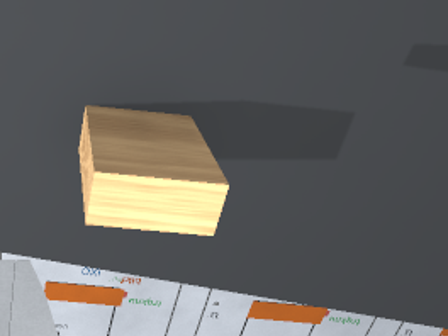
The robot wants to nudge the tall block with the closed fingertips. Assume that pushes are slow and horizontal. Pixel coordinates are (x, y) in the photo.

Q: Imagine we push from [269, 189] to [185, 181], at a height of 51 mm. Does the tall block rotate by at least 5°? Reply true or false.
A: false
